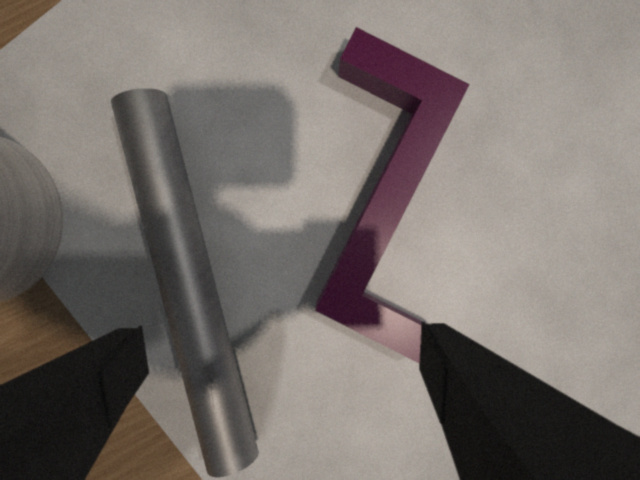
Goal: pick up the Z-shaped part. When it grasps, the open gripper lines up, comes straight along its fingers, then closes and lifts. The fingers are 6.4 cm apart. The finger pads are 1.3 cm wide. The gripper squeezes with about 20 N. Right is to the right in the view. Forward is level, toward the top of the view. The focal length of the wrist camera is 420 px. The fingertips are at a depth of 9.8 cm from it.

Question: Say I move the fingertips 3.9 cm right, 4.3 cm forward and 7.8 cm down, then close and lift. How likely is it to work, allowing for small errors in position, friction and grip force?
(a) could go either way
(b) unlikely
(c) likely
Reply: a

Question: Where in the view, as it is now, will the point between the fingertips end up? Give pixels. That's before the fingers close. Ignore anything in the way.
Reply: (394, 192)
